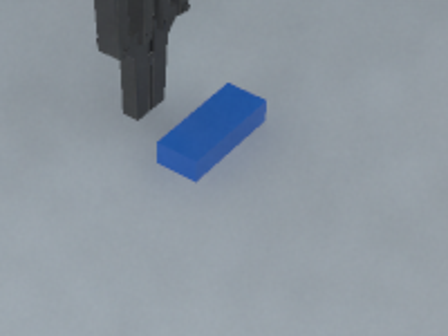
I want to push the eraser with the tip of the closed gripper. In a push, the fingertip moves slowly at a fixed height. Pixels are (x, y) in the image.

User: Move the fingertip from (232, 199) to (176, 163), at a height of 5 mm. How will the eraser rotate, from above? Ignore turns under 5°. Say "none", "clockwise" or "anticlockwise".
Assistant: clockwise

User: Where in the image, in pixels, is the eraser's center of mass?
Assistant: (212, 131)

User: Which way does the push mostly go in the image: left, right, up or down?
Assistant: left
